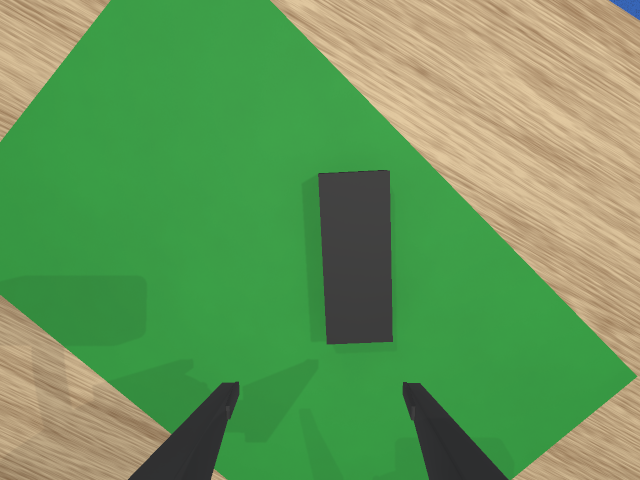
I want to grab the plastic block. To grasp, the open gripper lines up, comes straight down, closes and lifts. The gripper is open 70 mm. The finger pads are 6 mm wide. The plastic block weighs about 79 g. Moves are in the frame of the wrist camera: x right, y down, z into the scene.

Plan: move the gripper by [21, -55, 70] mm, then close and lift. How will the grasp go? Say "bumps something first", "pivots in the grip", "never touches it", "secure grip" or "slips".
secure grip

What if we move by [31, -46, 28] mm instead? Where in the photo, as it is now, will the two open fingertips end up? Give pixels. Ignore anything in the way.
[312, 274] and [452, 274]

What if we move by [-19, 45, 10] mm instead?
[202, 477] and [355, 478]
